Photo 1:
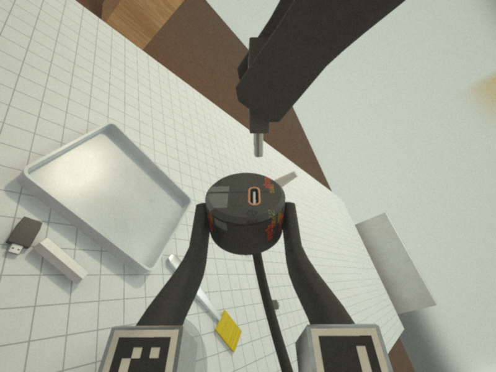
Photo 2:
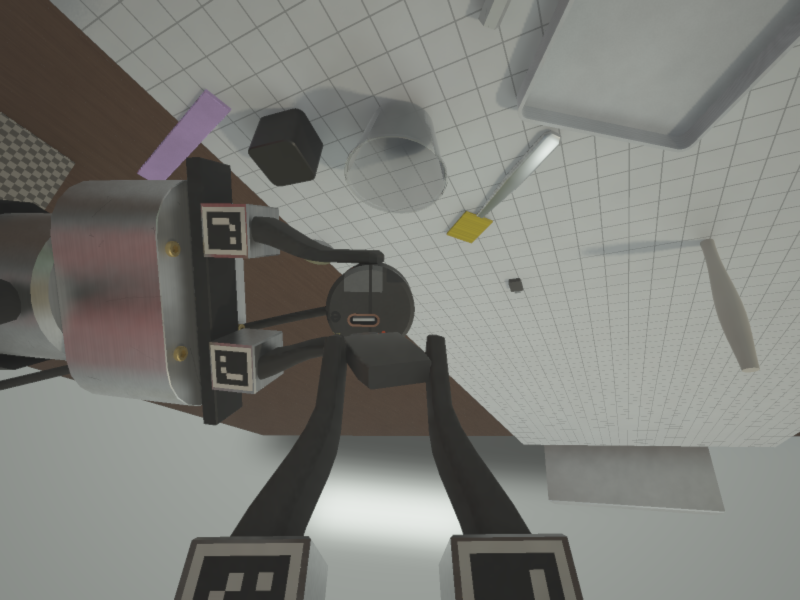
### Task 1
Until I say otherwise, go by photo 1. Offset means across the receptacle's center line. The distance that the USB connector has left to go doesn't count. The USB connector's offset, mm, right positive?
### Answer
1 mm
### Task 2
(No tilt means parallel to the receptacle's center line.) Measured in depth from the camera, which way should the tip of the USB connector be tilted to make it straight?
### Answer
Away from the camera
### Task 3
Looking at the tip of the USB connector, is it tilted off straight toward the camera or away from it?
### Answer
Toward
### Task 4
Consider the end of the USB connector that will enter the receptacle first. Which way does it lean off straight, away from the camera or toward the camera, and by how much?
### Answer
Toward the camera, 18°
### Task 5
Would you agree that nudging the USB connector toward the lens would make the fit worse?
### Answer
No
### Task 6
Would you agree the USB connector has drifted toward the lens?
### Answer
No
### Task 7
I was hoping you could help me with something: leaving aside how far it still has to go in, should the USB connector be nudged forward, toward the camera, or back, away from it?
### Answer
forward
